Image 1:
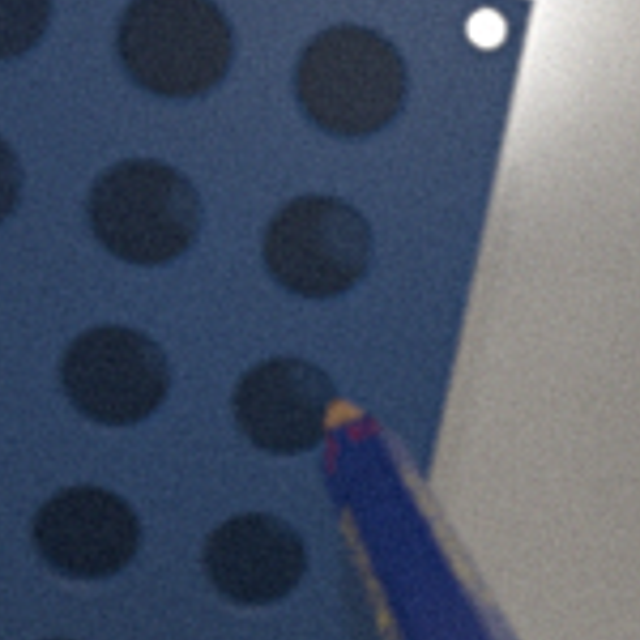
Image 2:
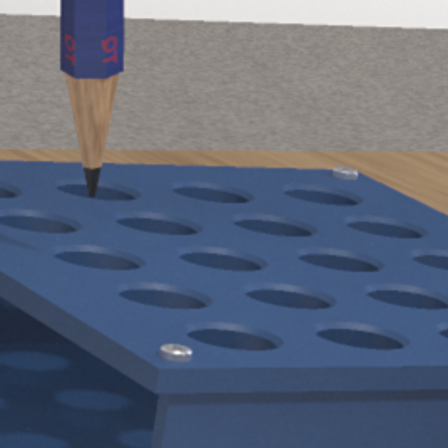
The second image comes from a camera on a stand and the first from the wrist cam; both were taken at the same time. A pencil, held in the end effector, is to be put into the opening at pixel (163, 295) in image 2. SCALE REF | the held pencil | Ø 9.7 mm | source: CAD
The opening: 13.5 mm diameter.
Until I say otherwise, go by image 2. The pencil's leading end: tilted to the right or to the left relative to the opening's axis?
right
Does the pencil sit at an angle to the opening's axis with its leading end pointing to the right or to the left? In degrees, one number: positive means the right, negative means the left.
+8
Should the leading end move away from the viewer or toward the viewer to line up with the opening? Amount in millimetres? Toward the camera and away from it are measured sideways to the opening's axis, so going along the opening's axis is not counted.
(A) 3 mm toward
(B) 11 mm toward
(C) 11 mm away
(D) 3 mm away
B
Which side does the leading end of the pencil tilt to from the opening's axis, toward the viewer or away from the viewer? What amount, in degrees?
away, 7°
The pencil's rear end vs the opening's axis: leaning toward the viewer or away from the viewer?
toward
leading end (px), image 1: [334, 400]
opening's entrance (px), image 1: [317, 251]
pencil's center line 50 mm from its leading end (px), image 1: [410, 557]
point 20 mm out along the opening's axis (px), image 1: [307, 284]
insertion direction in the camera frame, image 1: [-0.13, -0.20, 0.97]
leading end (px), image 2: [92, 196]
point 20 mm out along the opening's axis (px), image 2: [182, 169]
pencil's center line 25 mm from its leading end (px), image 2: [92, 42]
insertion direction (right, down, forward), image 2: [-0.17, 0.98, 0.13]
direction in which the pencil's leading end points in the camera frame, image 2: [-0.05, 0.96, 0.27]
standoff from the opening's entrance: 11 mm
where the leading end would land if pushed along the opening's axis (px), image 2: [81, 267]
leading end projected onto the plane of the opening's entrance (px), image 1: [338, 375]
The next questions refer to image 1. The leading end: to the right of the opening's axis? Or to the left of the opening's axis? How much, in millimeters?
right, 2 mm
